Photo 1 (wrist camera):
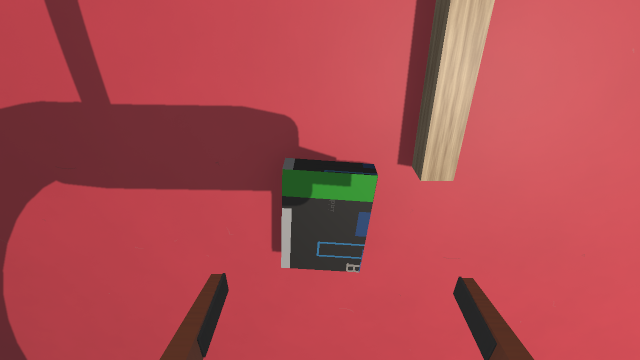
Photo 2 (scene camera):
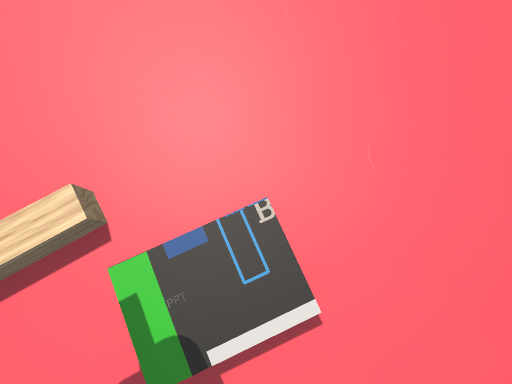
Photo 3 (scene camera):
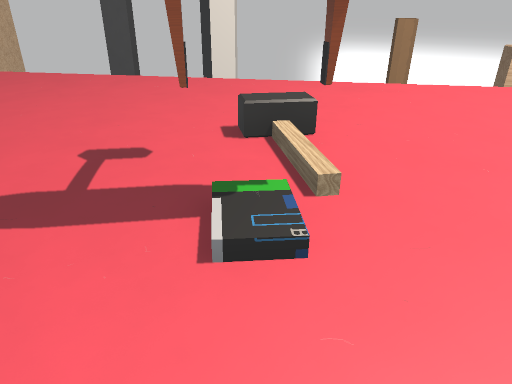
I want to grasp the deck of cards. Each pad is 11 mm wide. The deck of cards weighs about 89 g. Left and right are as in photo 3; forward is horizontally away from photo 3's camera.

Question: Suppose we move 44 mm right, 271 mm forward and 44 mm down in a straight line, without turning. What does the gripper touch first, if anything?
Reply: Nothing
